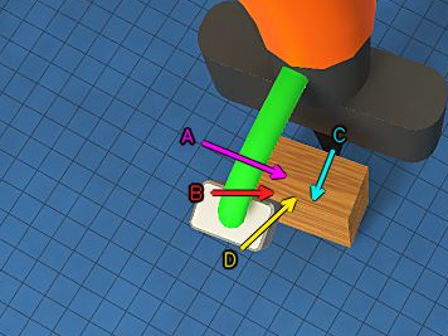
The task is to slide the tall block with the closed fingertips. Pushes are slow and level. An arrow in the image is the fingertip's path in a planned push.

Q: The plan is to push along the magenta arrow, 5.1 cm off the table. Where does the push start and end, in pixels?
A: From (204, 143) to (283, 175)

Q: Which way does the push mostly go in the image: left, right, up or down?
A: right

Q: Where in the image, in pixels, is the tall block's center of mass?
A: (309, 191)

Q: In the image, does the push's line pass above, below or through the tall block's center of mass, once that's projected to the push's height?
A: Through it

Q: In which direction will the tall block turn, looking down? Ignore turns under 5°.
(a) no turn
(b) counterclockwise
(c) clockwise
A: a
